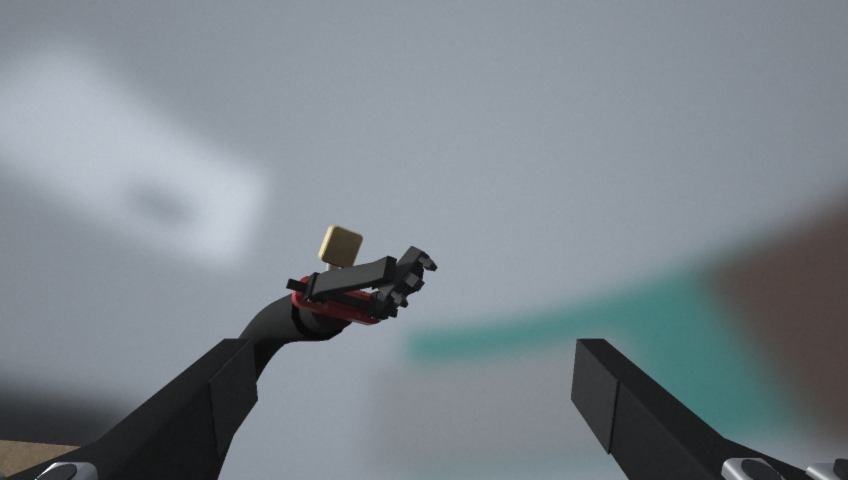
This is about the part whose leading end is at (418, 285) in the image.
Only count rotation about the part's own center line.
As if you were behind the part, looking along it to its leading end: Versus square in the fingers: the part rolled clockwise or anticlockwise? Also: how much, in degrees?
19° anticlockwise

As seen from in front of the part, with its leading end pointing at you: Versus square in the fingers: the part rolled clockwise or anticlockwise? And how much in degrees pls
19° clockwise

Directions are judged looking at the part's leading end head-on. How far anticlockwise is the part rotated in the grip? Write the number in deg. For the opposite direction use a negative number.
-19
